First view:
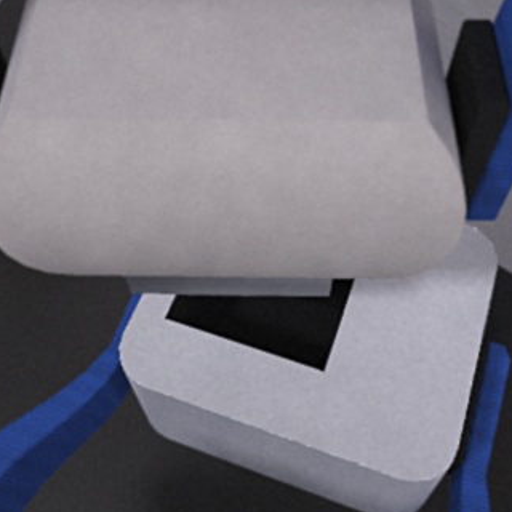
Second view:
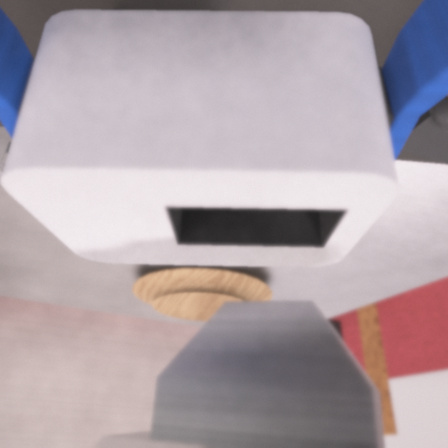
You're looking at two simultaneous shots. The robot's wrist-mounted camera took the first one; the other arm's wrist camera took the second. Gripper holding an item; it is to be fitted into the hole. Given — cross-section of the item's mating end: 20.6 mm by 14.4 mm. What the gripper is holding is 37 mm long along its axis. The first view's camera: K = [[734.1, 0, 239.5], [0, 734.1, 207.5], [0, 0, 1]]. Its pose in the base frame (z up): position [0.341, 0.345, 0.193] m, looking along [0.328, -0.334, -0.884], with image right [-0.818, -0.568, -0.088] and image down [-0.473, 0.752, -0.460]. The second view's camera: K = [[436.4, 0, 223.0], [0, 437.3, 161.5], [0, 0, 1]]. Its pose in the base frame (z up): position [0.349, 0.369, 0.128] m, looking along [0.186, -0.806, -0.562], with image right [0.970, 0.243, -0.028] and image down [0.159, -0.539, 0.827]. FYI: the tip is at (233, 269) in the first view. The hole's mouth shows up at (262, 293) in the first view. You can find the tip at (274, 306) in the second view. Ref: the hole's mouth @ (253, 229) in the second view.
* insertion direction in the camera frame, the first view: [0.05, 0.55, 0.83]
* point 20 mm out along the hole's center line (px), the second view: (254, 402)
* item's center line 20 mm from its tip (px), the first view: (228, 170)
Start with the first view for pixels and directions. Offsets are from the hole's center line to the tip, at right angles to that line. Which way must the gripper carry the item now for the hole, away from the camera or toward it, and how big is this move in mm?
Away from the camera, 1.8 mm.
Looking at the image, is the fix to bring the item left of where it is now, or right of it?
The fix is to bring it right.
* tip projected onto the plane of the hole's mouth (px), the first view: (238, 308)
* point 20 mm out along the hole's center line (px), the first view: (257, 209)
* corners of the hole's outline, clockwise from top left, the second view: (167, 207), (346, 210), (322, 247), (179, 244)
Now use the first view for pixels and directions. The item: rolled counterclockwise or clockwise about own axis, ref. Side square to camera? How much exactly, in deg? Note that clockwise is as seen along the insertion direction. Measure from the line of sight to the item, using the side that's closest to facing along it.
clockwise, 5°
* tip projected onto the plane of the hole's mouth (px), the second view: (272, 221)
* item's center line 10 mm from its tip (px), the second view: (274, 406)
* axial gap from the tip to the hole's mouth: 10.3 mm
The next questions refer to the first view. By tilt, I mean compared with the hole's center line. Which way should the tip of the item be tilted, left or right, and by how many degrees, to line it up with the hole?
Right, 2 degrees
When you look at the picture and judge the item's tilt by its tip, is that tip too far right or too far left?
The tip is too far left.
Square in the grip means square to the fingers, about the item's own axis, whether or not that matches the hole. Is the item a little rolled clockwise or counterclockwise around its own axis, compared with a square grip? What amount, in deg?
0°
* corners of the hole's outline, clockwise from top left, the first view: (210, 226), (355, 269), (322, 368), (167, 317)
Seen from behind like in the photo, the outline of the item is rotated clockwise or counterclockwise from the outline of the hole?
counterclockwise
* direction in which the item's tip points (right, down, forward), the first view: [0.02, 0.54, 0.84]
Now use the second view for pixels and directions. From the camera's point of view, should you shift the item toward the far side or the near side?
The far side
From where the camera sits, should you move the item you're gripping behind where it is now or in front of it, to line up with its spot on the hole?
Behind
